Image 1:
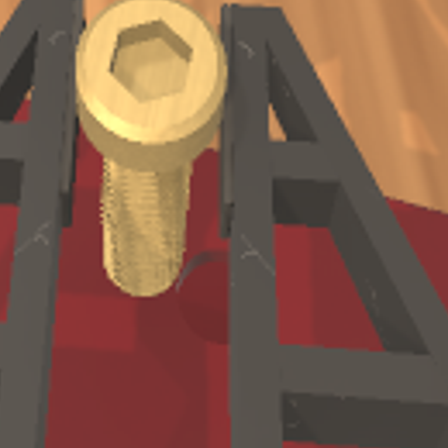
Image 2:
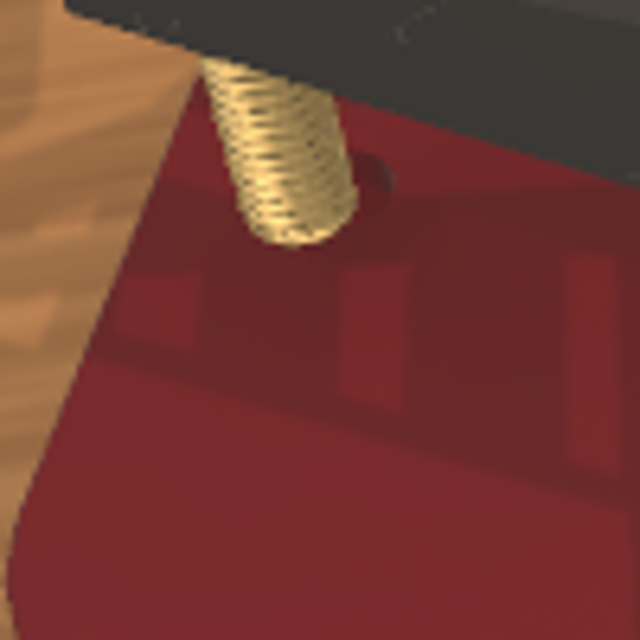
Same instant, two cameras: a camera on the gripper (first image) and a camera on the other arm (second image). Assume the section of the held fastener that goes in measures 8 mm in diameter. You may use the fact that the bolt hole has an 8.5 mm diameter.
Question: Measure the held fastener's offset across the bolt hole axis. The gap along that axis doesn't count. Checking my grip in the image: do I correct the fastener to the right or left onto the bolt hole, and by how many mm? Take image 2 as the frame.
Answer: Right, 2.9 mm
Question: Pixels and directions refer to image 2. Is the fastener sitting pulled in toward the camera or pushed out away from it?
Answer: Pulled in toward the camera, 7.4 mm.
